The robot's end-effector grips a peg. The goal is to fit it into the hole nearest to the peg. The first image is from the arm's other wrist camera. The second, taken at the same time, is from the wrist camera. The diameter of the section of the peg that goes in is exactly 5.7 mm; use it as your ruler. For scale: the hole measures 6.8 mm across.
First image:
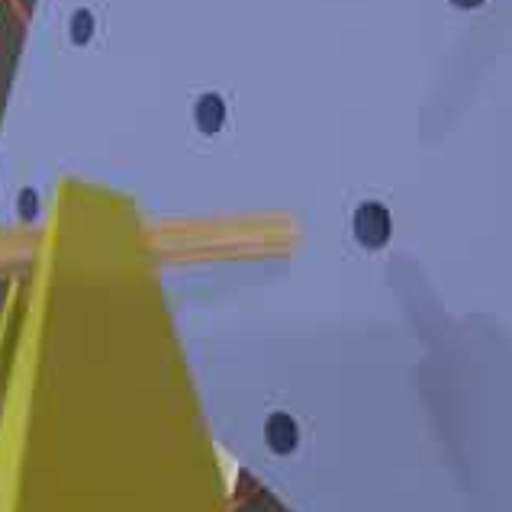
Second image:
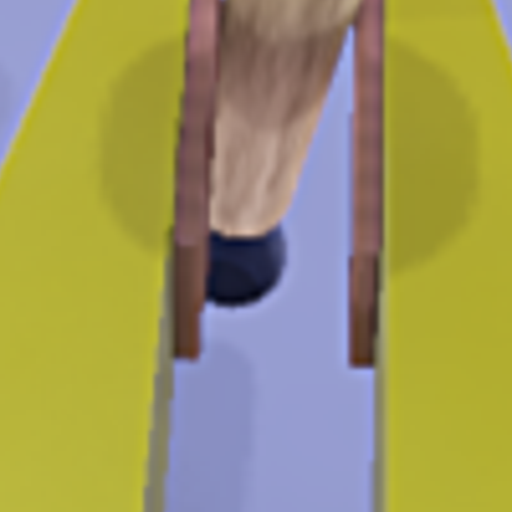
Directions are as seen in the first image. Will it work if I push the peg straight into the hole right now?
Yes. It's lined up and straight, so push it straight in.
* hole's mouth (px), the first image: (371, 225)
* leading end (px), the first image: (283, 234)
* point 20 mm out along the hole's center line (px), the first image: (276, 232)
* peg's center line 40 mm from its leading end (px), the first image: (33, 250)
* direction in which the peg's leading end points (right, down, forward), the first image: [0.80, -0.01, 0.60]
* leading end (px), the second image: (241, 185)
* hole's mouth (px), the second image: (231, 252)
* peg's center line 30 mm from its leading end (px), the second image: (280, 37)
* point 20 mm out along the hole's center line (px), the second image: (251, 178)
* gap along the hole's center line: 18.3 mm
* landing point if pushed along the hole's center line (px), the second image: (223, 252)
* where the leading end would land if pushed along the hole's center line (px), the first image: (369, 227)
